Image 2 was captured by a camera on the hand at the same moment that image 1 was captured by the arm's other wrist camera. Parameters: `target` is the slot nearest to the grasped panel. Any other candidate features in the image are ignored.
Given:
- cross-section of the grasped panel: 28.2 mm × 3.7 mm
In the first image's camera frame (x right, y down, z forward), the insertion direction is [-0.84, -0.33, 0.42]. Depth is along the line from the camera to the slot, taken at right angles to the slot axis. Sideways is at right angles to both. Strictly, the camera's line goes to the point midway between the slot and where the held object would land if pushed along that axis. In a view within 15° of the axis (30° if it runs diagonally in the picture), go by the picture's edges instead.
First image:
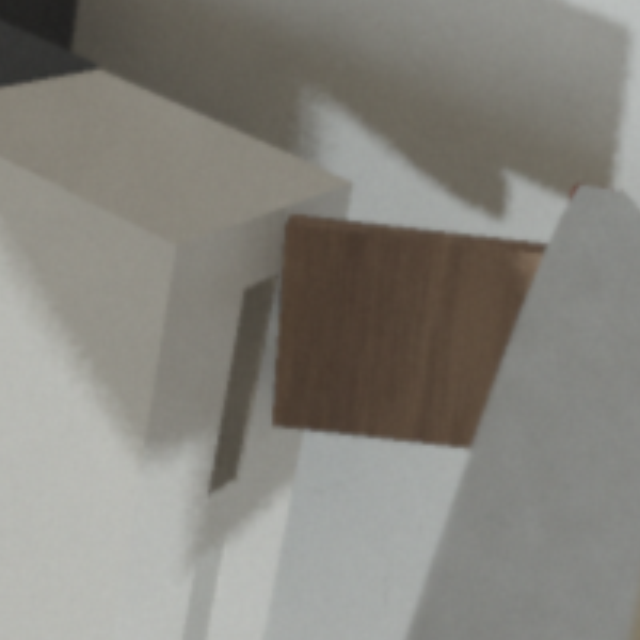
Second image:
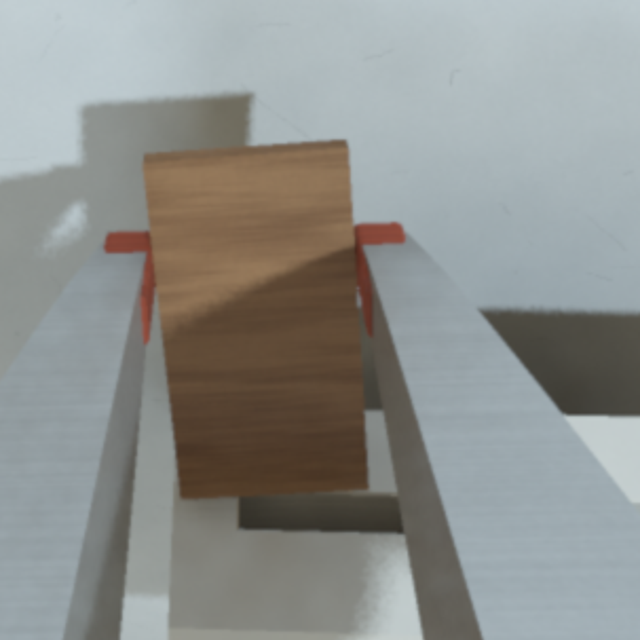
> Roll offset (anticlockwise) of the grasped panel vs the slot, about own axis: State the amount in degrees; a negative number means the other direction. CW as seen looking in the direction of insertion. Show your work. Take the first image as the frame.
Across its tip, its midline runs from (273, 419) to (287, 218)
Matched to the slot, that would run from (273, 420) to (288, 218)
So it's rolled about 1° anticlockwise
So: 1

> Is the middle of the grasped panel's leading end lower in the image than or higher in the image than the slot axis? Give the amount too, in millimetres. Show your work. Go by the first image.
Tip at (280, 321), slot at (242, 388)
Gap along the axis ≈ 2.2 mm
Pushed straight in, it lands at (267, 314)
Its miss has a component of 77.1 px toward the top of the picture
Scale that way ≈ 8.05 px/mm
Offset = 77.1 / 8.05 = 9.6 mm
So: 9.6 mm higher

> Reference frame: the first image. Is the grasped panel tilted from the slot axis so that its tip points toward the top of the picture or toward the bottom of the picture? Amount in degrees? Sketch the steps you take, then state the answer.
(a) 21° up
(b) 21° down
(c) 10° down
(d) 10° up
Tip at (280, 321)
20 mm back along its center line: (437, 339)
If it were straight, that would be at (408, 387)
The difference has a component of 58.3 px toward the top of the picture
At about 8.22 px/mm, that's 58.3 / 8.22 = 7.1 mm
Its back end leans asin(7.1 / 20) = 21° that way, so its tip points toward the bottom of the picture
So: b

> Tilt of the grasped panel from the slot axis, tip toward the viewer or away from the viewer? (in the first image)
Toward

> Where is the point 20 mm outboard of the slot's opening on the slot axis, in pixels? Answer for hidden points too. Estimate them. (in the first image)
(366, 457)

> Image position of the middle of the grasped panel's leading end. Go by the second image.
(274, 487)

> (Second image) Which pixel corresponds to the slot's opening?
(339, 512)

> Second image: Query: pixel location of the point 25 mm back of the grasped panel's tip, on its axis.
(261, 341)

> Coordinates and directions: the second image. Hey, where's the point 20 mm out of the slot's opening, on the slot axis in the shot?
(352, 451)

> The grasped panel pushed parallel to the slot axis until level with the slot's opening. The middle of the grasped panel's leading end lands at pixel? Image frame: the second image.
(273, 494)

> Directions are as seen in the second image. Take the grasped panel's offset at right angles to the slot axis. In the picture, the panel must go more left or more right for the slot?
More right

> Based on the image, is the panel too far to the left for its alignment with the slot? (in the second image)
Yes
